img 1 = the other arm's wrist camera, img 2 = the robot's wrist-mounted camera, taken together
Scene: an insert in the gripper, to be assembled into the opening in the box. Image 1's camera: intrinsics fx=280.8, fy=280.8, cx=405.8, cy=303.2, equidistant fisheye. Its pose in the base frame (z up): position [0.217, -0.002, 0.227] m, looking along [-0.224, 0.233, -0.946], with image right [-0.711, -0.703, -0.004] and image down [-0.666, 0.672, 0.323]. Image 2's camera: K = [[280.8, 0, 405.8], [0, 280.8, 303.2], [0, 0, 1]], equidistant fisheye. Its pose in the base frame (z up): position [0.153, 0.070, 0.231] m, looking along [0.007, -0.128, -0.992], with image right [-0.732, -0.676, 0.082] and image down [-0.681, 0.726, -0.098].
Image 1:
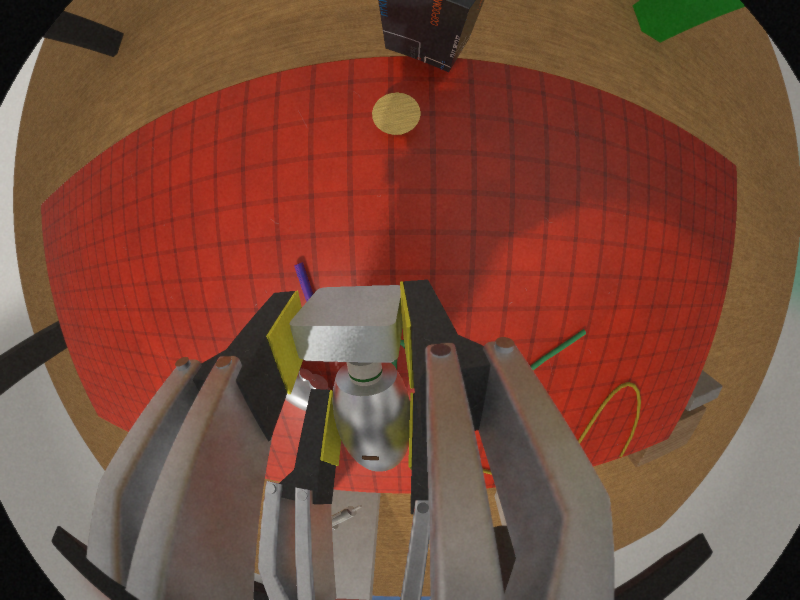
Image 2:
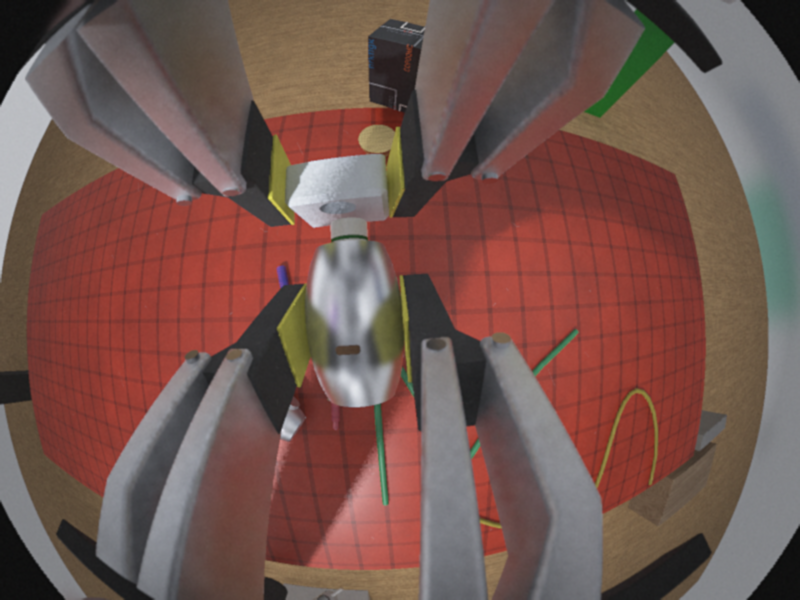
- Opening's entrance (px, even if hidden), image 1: [351, 348]
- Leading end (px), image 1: [362, 355]
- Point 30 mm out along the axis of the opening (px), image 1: [361, 403]
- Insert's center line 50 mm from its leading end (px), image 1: [376, 434]
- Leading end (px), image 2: [348, 222]
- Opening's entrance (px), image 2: [338, 208]
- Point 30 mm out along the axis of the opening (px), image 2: [341, 286]
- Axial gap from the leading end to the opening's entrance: 5 mm
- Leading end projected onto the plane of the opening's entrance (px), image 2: [348, 209]
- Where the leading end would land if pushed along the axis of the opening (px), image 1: [361, 344]
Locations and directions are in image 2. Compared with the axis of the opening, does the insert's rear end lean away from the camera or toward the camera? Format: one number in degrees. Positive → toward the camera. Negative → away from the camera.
0
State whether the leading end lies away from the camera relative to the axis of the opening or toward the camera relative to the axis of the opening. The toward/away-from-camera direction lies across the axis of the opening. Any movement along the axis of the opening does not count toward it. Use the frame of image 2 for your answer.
Away
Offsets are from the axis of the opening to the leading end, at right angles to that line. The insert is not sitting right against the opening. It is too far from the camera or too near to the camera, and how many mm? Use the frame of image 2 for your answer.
Too far from the camera, by 2 mm.
